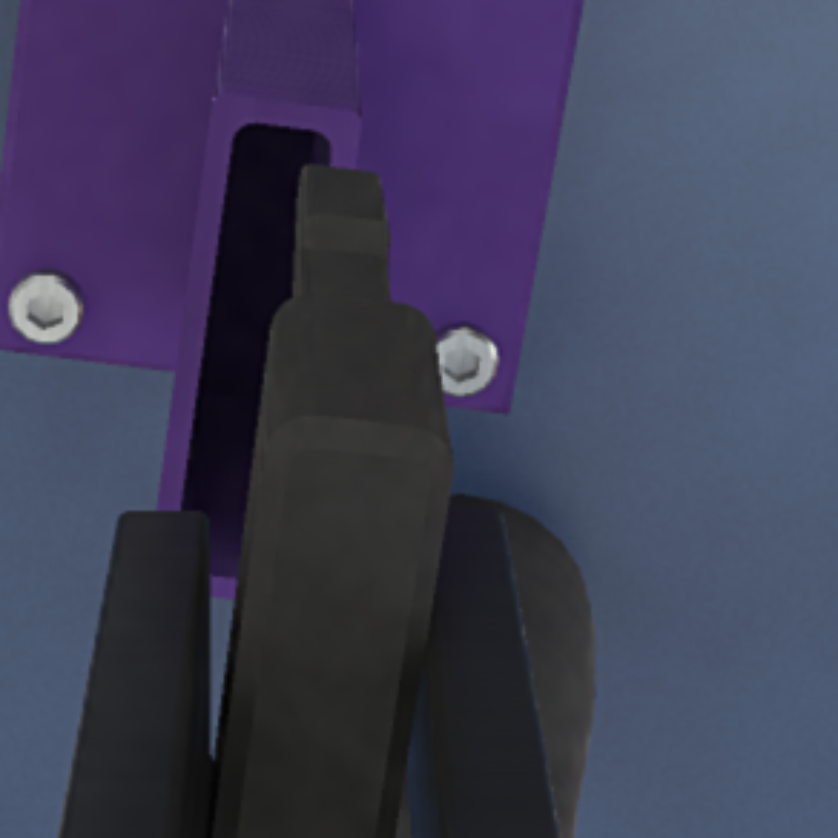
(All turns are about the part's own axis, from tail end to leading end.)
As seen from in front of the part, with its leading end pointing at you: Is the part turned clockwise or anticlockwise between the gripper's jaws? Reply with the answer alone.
anticlockwise
